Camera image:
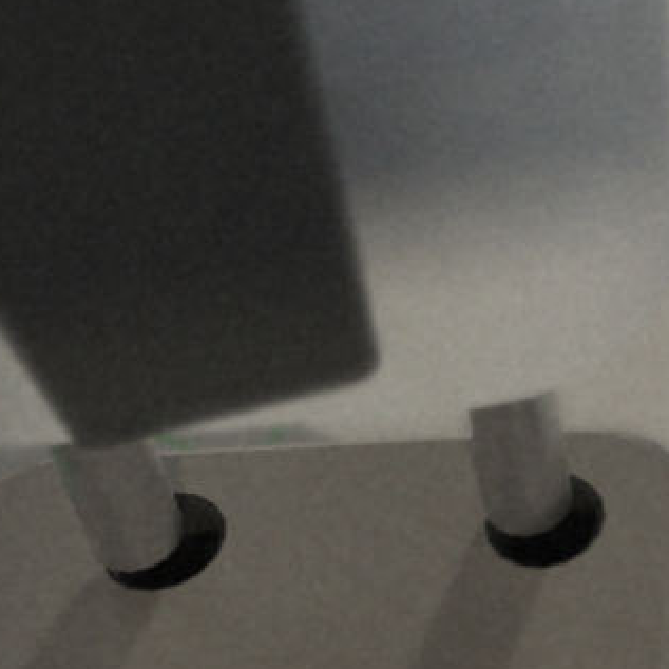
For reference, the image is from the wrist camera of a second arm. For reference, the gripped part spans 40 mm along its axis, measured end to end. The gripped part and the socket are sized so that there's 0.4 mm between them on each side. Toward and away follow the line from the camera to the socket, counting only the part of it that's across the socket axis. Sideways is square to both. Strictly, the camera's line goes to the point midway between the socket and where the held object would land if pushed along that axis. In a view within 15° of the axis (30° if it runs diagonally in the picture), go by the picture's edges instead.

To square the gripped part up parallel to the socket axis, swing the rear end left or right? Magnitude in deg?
left, 2 degrees
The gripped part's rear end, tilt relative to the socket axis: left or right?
right
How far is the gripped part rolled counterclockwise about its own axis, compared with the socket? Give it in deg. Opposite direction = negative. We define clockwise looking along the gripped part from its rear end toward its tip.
4
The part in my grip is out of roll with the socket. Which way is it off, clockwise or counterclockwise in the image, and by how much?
Counterclockwise, by 4°.
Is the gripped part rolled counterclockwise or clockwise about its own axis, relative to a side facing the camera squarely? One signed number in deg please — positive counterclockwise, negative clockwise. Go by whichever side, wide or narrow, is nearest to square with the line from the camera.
-15
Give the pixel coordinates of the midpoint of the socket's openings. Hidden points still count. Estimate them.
(355, 530)
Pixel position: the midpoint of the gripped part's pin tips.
(336, 523)
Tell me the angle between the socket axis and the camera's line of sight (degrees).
39 degrees
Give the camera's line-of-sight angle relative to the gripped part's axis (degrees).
38 degrees
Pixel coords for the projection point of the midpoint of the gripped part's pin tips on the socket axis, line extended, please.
(352, 519)
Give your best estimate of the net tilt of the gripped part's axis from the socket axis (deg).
2 degrees
